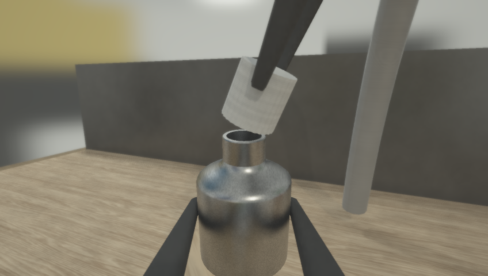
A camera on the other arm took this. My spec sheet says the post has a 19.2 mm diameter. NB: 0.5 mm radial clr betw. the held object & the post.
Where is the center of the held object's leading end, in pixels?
(247, 120)
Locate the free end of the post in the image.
(244, 135)
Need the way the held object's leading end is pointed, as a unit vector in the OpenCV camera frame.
[-0.36, 0.85, 0.38]
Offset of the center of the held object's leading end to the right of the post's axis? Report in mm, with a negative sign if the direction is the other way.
1.7
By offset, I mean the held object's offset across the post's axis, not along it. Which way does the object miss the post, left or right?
right
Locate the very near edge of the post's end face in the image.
(243, 142)
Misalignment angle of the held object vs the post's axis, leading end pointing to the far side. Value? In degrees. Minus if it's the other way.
5
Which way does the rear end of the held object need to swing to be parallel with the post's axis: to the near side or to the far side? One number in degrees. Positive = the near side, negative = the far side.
-5
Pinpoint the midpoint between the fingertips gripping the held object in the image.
(266, 84)
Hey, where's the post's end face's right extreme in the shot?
(265, 135)
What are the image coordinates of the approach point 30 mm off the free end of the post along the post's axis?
(244, 65)
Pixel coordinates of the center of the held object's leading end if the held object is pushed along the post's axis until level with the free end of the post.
(247, 134)
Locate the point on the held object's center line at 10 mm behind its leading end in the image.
(256, 99)
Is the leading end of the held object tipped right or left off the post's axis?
left
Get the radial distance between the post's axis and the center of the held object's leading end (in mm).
2.5 mm
